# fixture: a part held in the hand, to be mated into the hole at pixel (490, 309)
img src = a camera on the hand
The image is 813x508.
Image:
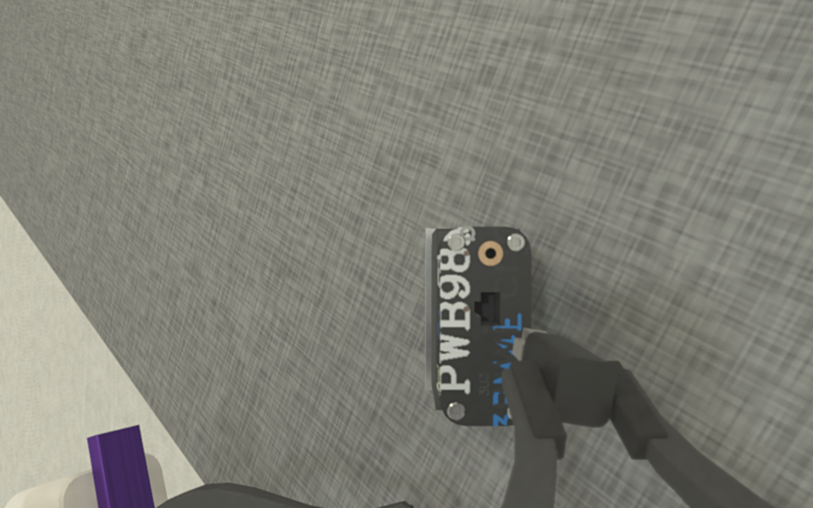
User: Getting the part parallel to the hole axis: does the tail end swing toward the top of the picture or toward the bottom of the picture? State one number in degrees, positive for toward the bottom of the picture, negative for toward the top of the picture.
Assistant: -2
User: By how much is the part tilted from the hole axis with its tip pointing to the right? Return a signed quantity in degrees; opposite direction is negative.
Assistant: -1
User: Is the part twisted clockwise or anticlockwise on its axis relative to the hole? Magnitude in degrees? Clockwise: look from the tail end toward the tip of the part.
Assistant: 9° clockwise
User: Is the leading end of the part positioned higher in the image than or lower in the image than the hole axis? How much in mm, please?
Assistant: 10.1 mm lower
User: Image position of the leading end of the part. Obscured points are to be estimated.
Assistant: [531, 348]
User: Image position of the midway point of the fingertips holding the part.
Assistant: [563, 371]
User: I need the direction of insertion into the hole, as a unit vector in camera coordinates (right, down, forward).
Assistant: [0.01, 0.01, 1.00]
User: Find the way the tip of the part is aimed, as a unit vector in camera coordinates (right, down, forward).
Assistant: [-0.01, -0.02, 1.00]
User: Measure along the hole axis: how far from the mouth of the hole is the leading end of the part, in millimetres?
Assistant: Can't tell exactly when looking along the axis: probably 15 to 35 mm. A side view would settle it.
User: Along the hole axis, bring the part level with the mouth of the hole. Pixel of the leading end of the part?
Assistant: [517, 338]
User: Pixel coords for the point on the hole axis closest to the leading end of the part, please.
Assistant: [500, 315]
